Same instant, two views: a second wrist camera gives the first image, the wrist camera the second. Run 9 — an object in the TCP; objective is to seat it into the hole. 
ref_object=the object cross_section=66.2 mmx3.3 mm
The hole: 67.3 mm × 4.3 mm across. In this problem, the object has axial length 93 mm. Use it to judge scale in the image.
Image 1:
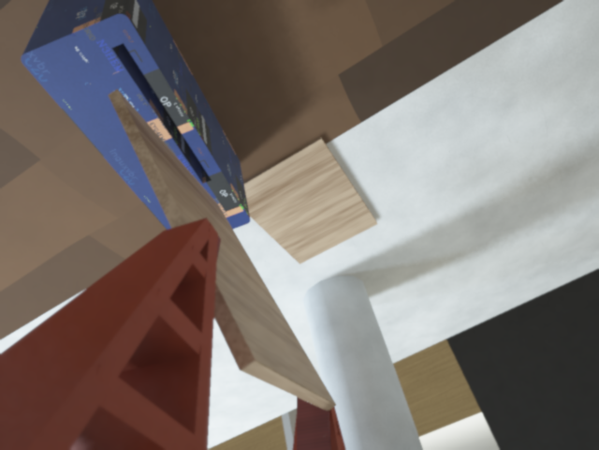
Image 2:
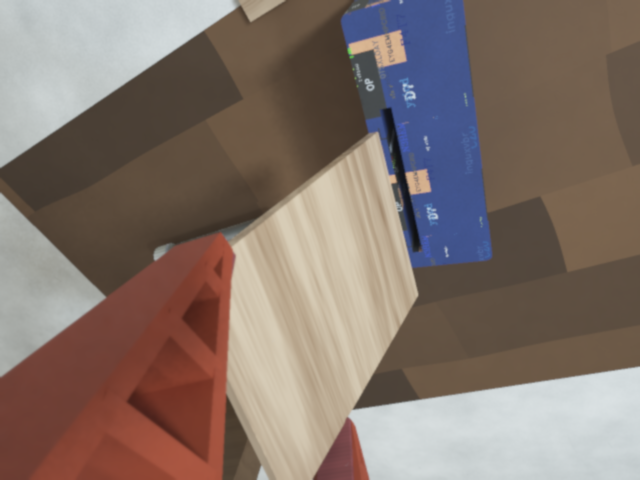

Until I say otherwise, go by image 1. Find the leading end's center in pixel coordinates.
(172, 159)
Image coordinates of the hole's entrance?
(169, 123)
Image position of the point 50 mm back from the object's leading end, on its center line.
(228, 260)
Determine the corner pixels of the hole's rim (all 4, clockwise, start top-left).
(111, 48), (123, 43), (211, 180), (202, 183)
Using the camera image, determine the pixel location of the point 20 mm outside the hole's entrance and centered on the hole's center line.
(169, 154)
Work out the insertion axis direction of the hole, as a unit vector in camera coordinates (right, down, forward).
[-0.21, -0.72, 0.66]
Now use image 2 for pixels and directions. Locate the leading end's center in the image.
(395, 219)
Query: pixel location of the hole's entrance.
(403, 187)
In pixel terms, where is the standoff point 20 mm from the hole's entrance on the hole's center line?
(399, 214)
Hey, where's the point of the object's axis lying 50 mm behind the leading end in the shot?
(332, 297)
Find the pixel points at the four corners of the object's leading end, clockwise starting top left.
(369, 133), (378, 131), (418, 294), (410, 294)
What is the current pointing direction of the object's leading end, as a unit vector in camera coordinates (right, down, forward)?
[0.48, -0.48, 0.73]
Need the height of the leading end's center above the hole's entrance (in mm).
23.2 mm
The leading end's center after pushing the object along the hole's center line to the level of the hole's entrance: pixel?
(399, 187)
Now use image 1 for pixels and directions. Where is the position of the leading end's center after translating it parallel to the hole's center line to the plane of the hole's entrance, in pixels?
(172, 122)
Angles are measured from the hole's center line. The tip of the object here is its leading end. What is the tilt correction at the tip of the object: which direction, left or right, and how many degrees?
Right, 18°
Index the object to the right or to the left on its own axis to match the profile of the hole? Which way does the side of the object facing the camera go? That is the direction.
right
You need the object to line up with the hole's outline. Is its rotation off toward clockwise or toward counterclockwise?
It's off toward counterclockwise.
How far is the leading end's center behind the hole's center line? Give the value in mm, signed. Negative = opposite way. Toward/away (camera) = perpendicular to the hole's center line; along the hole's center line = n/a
-0.7
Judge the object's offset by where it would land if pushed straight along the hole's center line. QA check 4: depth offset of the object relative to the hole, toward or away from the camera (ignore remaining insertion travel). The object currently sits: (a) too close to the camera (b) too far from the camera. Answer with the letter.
a
